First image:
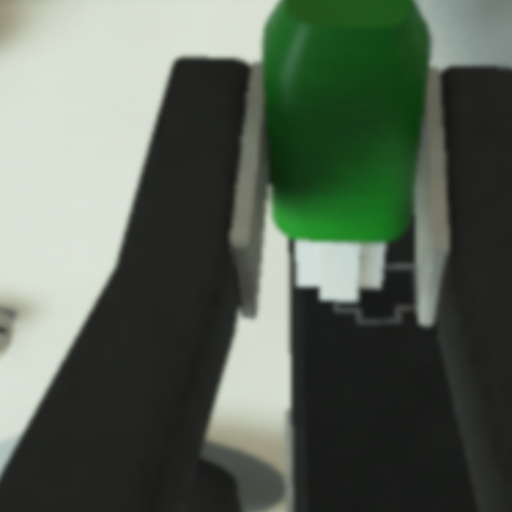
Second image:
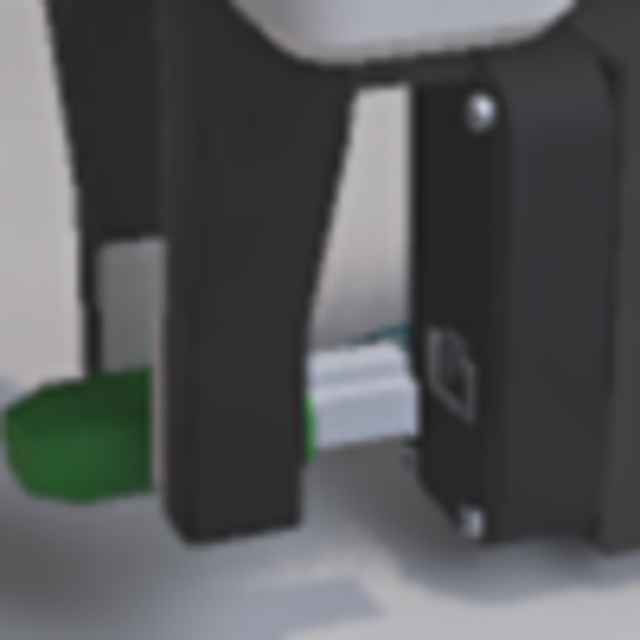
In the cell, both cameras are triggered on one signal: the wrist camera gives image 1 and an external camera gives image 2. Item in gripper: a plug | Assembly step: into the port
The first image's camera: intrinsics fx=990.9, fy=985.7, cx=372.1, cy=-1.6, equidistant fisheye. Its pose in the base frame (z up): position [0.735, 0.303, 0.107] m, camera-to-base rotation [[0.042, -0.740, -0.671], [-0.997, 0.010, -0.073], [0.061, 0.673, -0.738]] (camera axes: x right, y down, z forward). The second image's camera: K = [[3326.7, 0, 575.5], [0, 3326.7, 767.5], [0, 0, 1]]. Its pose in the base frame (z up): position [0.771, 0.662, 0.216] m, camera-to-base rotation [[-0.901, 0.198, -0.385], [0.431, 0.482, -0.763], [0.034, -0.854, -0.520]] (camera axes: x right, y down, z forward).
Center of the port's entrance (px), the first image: (376, 288)
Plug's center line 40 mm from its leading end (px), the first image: (345, 76)
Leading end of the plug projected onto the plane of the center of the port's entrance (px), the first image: (338, 303)
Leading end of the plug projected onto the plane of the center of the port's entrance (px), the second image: (471, 375)
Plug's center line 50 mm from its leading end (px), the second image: (29, 449)
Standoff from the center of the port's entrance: 10 mm

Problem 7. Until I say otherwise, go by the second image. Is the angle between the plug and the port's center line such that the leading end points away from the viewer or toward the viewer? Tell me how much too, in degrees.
0 degrees
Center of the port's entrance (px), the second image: (453, 376)
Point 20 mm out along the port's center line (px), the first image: (383, 213)
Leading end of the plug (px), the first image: (339, 268)
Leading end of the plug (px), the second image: (399, 387)

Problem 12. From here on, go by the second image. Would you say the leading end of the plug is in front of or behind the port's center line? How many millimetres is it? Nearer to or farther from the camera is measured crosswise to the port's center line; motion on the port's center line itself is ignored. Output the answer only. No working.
In front, 6 mm

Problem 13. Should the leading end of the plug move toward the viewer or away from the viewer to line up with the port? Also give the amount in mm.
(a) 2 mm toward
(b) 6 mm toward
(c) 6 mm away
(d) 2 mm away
c
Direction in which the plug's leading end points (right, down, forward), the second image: [0.90, -0.20, 0.38]

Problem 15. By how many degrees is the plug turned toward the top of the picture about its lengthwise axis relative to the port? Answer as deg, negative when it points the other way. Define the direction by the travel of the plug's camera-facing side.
-4
